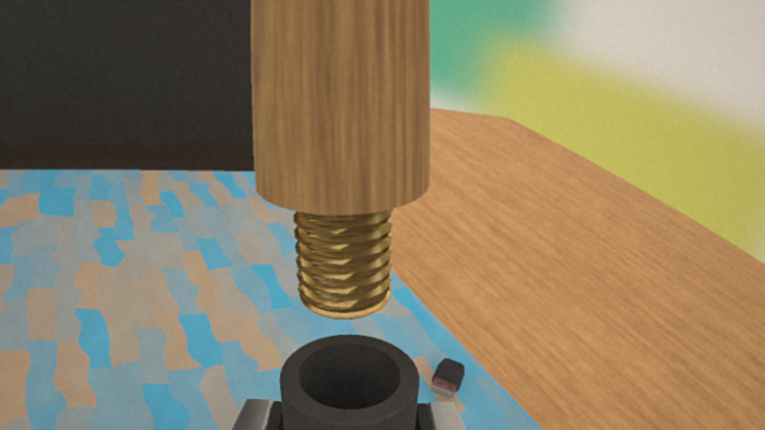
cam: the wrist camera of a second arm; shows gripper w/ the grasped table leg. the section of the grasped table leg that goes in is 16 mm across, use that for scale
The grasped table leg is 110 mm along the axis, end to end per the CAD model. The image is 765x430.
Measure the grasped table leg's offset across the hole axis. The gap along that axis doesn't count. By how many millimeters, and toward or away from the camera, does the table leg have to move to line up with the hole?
7 mm toward the camera.

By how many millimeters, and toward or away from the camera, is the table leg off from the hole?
7 mm away from the camera.

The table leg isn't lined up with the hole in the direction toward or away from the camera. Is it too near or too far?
Too far

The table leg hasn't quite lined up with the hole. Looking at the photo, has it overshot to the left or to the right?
It has overshot to the left.
